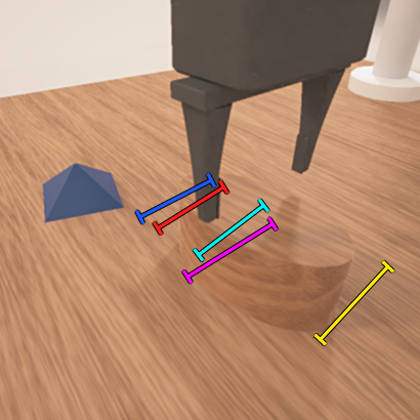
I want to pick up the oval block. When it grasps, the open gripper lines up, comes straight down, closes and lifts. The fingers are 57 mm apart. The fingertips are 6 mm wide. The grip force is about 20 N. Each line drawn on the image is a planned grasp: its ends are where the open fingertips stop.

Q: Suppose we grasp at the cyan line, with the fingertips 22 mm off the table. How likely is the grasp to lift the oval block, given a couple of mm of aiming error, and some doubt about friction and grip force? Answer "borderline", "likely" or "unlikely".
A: likely
